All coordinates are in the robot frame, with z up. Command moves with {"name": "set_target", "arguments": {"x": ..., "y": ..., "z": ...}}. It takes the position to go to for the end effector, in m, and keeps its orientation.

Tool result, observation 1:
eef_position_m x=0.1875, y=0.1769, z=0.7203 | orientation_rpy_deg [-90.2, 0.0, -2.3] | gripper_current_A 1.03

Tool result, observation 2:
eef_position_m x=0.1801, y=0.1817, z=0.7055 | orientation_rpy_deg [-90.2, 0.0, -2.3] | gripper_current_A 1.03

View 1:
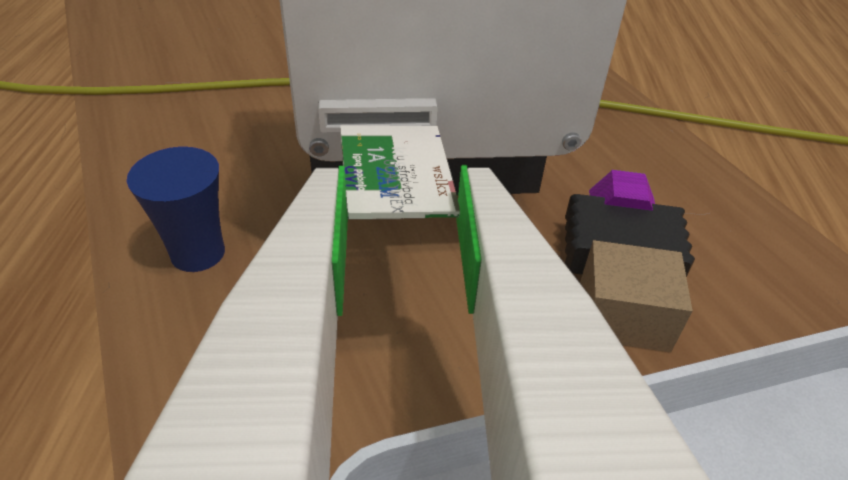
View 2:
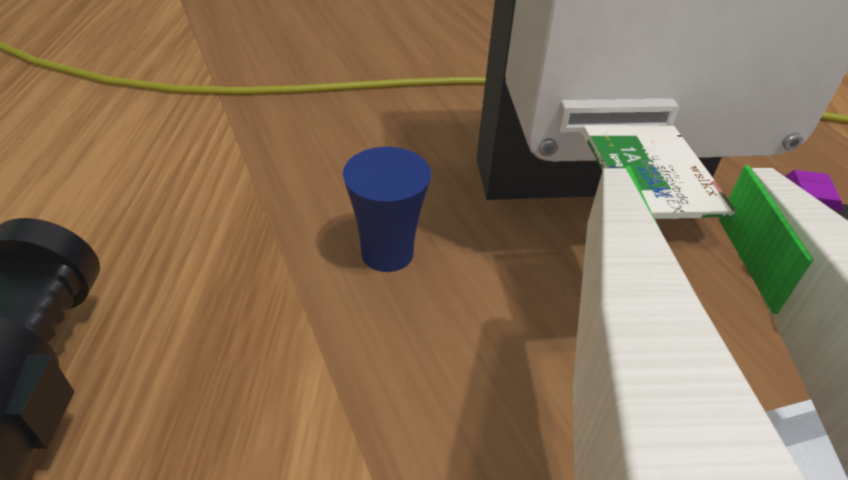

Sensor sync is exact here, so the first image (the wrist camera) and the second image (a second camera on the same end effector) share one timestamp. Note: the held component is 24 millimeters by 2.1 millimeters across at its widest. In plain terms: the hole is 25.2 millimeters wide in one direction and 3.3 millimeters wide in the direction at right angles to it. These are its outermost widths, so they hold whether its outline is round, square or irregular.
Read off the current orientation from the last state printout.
[-90.2, 0.0, -2.3]
